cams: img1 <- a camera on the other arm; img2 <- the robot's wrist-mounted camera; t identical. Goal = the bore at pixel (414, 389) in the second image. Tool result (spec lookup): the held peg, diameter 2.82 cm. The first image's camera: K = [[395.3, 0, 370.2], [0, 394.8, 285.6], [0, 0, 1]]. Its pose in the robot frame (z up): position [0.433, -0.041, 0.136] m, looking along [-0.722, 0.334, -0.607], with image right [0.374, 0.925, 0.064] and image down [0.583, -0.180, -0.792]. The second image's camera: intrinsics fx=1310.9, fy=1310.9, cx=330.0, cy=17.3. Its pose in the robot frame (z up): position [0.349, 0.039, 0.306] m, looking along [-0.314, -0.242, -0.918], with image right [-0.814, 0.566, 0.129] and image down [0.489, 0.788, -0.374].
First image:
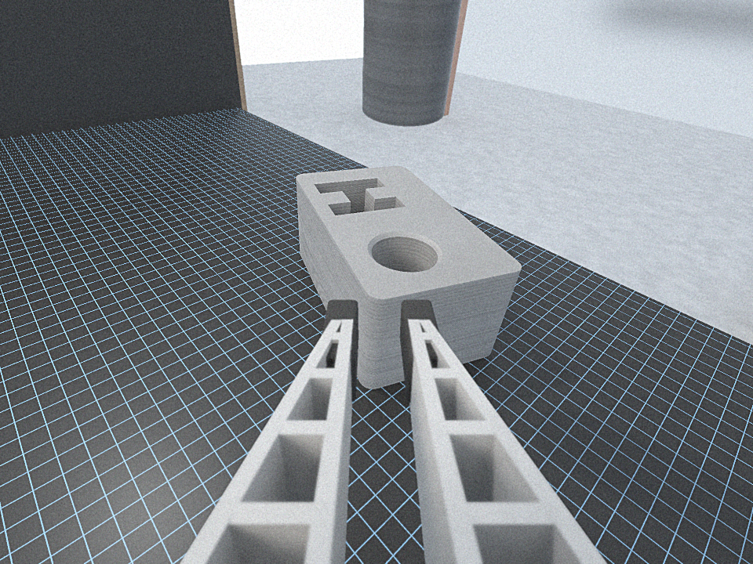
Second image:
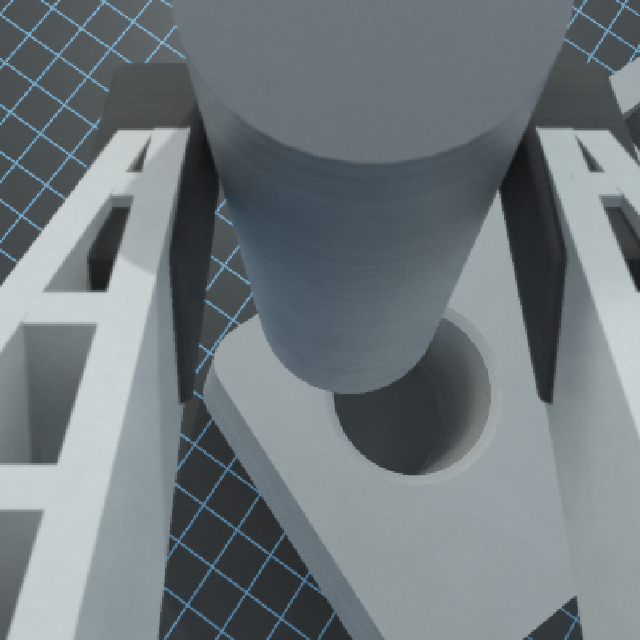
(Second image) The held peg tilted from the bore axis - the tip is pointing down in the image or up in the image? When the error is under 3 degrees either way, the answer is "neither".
neither
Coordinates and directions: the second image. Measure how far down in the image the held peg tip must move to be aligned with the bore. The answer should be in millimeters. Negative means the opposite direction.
5.3
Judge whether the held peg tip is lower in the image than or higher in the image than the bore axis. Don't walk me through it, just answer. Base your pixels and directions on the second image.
higher
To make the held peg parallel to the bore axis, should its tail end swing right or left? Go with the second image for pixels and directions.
right
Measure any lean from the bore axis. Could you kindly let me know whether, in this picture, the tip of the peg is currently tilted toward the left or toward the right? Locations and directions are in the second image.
The tip is tilted toward the right.
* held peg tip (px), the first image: [403, 109]
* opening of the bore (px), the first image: [405, 250]
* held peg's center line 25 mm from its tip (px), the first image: [410, 23]
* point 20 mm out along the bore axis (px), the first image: [410, 213]
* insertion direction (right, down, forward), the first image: [-0.06, 0.79, 0.61]
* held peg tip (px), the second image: [348, 300]
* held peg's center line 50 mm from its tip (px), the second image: [354, 222]
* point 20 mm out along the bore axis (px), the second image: [433, 377]
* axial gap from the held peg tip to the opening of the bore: 70.3 mm
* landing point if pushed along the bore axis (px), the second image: [300, 361]
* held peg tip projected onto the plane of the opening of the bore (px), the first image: [385, 274]
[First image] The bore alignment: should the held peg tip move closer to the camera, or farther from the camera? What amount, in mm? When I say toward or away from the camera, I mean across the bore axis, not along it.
farther, 22.9 mm
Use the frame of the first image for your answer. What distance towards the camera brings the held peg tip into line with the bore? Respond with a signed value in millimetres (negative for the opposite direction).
-22.9
